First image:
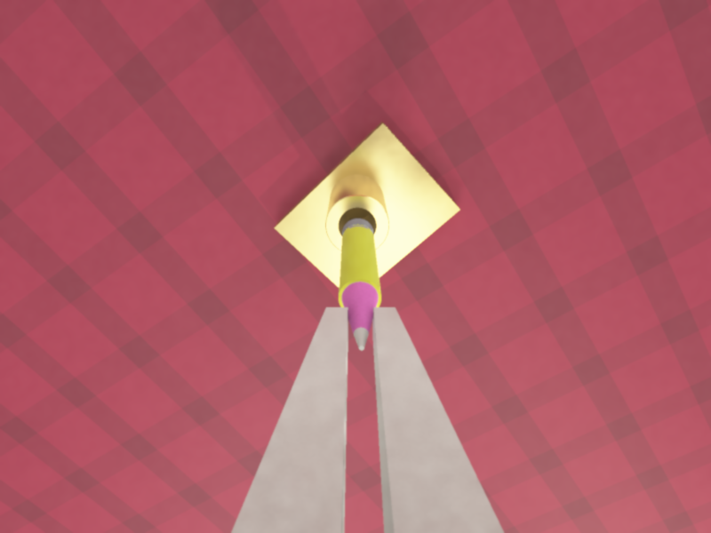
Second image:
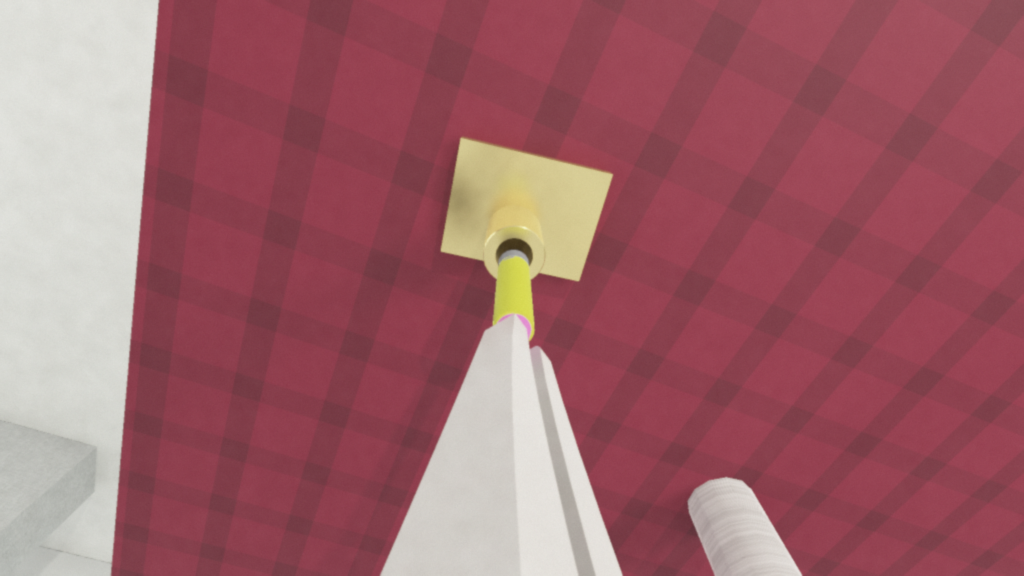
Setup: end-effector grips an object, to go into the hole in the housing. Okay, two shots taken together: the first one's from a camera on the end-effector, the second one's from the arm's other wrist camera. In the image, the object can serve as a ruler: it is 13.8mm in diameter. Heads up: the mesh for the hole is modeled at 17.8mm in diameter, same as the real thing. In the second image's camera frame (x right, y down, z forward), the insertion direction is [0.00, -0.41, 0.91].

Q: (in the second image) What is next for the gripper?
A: It's lined up and straight, so slide it straight in.
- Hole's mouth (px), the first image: [357, 226]
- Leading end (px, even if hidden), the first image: [357, 232]
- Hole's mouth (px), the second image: [514, 256]
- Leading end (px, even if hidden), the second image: [513, 263]
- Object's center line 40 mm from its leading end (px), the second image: [513, 302]
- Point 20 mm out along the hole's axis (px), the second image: [514, 272]
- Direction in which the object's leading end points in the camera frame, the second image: [0.00, -0.41, 0.91]
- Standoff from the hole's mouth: 9.5 mm
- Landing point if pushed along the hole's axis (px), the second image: [513, 256]
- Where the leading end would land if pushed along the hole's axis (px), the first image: [357, 225]
